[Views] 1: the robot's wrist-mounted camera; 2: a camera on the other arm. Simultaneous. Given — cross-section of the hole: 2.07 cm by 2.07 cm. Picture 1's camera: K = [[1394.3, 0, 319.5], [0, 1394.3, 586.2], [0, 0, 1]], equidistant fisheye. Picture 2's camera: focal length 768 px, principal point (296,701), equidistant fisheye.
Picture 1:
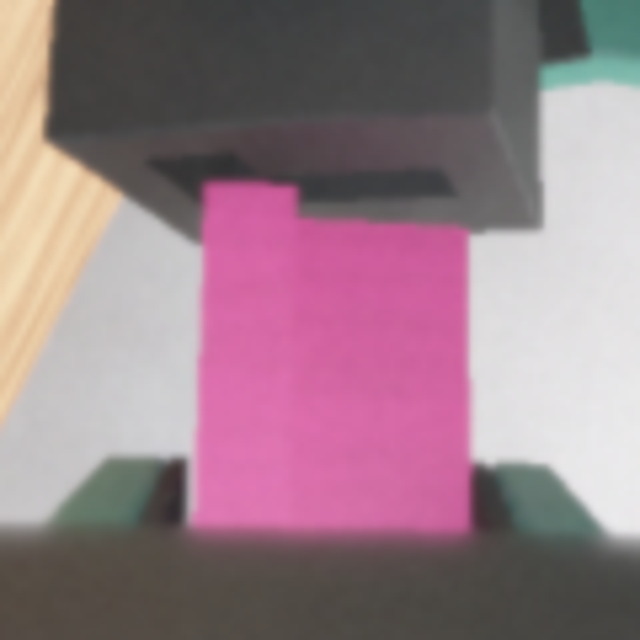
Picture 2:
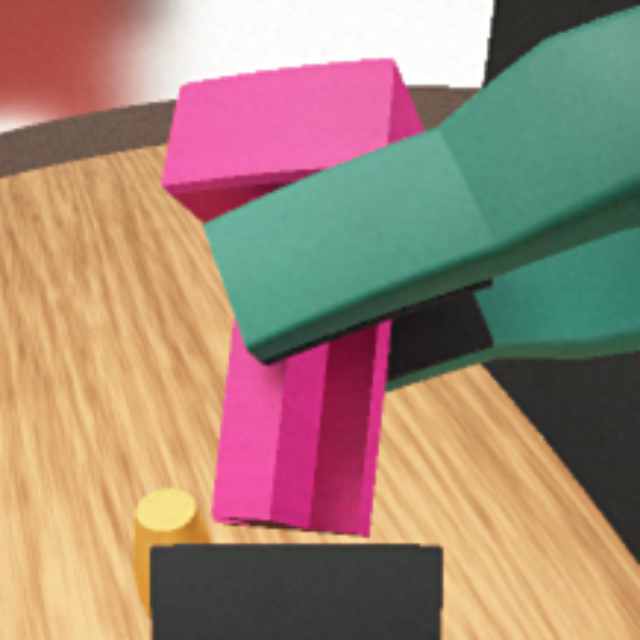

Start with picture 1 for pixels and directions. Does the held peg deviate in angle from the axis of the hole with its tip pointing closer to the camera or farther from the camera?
farther
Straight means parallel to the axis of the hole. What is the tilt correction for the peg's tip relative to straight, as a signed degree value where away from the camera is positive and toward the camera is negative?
-6°
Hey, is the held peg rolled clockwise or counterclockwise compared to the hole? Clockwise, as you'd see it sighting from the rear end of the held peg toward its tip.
clockwise
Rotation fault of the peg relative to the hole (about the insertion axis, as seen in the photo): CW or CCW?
CW
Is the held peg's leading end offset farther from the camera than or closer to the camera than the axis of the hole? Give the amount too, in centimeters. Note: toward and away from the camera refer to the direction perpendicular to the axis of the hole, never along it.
0.28 cm farther
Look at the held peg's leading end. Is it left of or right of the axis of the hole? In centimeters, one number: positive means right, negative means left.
0.13
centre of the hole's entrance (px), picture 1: (317,189)
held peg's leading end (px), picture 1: (333,237)
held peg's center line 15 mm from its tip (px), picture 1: (330,423)
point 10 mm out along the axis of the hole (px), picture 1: (314,315)
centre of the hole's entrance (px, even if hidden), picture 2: (296,549)
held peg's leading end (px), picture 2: (272,525)
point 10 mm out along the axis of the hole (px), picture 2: (296,472)
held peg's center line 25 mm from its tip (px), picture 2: (292,336)
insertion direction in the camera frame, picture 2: [0.00, 0.99, 0.15]
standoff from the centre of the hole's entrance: 0.31 cm
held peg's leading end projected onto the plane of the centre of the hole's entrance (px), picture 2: (272,549)
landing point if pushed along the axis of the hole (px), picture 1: (334,199)
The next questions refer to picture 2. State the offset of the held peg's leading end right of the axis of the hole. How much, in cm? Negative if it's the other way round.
-0.31
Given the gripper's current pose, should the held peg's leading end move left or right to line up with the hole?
right
